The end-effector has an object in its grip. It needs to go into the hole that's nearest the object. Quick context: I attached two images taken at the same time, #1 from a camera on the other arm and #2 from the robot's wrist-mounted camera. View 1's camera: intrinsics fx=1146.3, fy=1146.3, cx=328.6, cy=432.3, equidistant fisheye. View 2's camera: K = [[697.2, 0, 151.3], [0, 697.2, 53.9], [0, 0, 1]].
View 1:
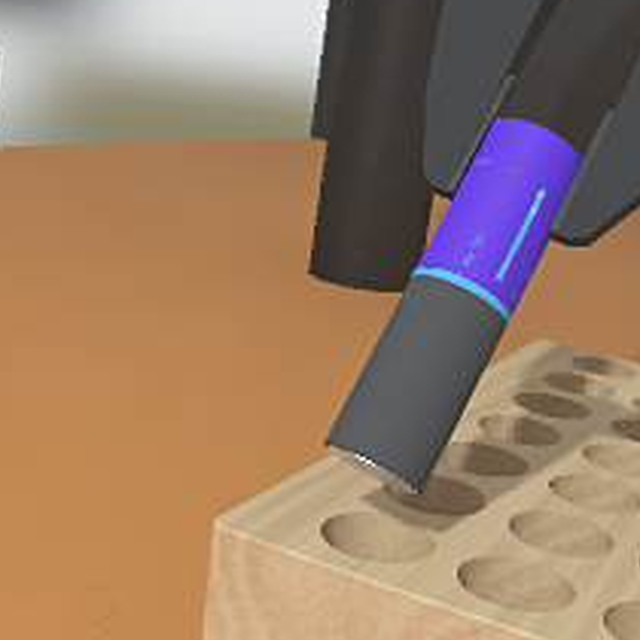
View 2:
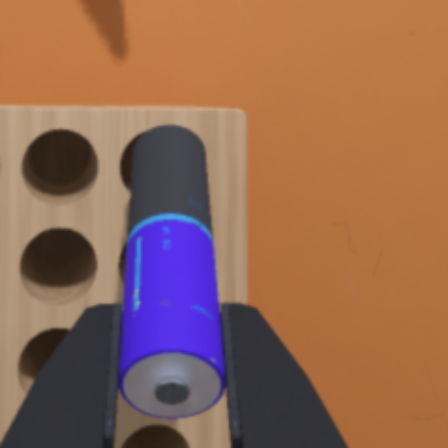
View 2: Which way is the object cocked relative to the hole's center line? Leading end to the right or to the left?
right
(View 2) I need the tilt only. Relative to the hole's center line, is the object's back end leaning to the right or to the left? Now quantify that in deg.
7 degrees left
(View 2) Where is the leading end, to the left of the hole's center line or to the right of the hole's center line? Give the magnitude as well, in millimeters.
1.2 mm right
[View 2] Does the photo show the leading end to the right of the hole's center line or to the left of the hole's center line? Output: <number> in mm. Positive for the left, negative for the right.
-1.2
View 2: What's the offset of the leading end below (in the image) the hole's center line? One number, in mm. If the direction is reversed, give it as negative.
-4.5
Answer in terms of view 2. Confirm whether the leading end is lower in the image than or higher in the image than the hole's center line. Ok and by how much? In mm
4.5 mm higher
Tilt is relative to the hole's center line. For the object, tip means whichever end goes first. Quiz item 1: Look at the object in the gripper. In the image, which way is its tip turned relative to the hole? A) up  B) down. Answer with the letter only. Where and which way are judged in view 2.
A
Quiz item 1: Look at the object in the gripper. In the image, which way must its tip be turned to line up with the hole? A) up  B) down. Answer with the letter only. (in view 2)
B
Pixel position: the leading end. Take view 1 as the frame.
[371, 470]
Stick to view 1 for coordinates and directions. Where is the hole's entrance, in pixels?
[377, 536]
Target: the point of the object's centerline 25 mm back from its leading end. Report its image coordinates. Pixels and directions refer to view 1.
[439, 340]
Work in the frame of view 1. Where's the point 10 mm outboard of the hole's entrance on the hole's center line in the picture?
[386, 483]
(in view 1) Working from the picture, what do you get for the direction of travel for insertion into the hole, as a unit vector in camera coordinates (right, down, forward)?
[-0.13, 0.93, 0.33]
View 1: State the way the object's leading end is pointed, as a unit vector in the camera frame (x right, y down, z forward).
[-0.47, 0.88, -0.13]
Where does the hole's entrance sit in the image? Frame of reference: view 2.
[156, 166]
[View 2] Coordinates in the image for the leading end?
[169, 153]
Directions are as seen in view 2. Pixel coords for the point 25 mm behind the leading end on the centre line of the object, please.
[170, 222]
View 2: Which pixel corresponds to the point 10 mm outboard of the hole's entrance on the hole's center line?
[162, 170]
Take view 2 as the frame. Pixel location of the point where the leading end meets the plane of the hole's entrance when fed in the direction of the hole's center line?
[161, 149]
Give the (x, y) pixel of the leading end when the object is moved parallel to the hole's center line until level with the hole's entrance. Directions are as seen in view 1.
[360, 543]
